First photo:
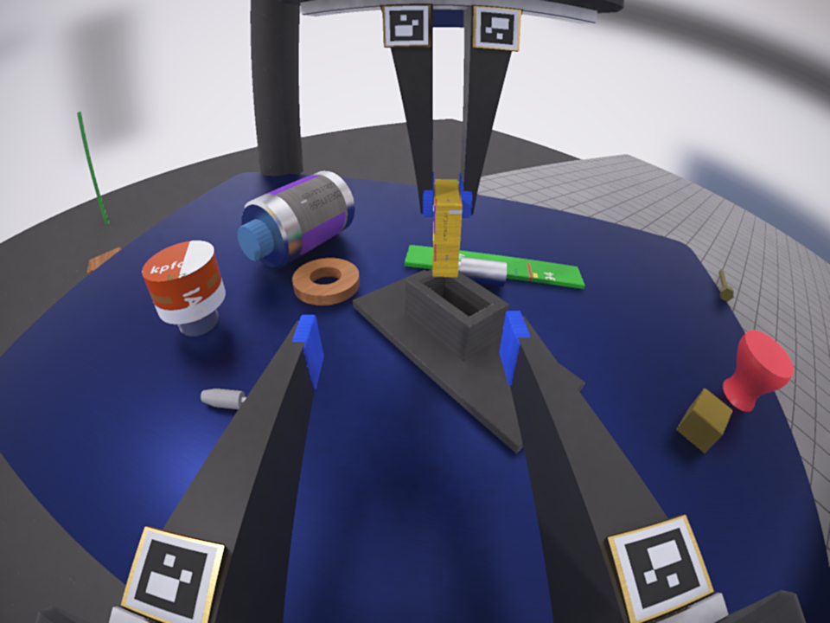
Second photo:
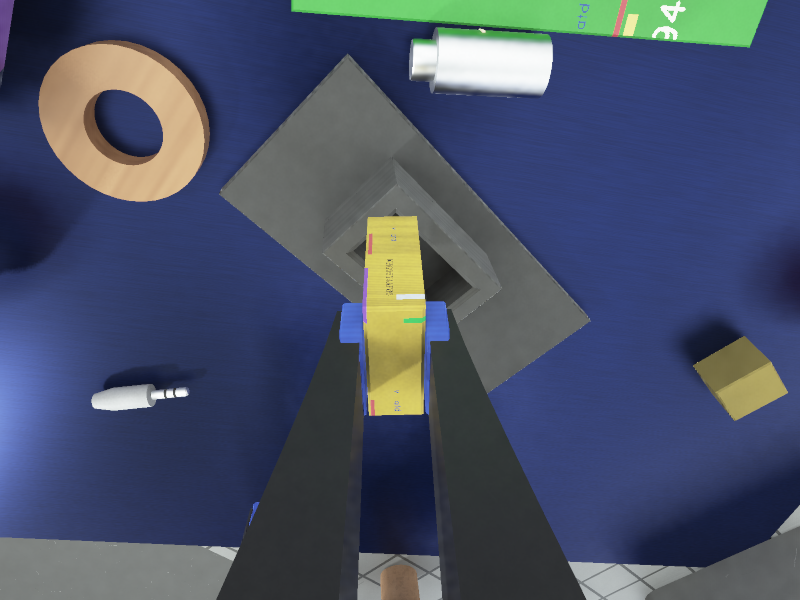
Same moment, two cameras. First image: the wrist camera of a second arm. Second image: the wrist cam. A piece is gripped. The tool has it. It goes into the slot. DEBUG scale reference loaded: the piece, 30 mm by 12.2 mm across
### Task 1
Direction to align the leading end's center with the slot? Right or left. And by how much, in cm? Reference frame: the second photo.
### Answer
Right, 0.6 cm

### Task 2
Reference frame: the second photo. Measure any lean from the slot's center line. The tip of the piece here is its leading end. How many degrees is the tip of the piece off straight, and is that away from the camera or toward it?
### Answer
2°, toward the camera

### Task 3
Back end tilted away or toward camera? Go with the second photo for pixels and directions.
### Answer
away

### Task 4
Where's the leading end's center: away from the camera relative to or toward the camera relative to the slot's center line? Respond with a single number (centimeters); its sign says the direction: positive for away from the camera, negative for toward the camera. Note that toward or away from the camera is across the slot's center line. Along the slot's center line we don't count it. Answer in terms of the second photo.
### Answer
-1.0

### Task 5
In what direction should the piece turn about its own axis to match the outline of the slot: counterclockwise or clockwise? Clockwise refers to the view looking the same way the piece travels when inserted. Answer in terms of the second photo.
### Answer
Counterclockwise

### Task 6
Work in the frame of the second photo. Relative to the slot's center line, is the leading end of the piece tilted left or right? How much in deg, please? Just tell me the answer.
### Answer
Right, 4°
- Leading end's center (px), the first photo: (444, 260)
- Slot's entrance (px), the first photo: (456, 291)
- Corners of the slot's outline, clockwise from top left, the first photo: (422, 281), (445, 271), (492, 302), (469, 314)
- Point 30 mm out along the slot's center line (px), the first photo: (463, 240)
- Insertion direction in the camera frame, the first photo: [-0.05, 0.78, 0.63]
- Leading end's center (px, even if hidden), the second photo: (393, 266)
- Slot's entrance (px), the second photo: (415, 272)
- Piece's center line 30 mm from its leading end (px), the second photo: (394, 338)
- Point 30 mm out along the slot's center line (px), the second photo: (428, 332)
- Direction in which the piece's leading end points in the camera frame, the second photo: [-0.02, -0.58, 0.82]
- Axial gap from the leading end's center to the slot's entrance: 1.2 cm
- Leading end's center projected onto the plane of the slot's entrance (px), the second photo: (390, 245)
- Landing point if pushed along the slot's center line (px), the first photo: (442, 280)
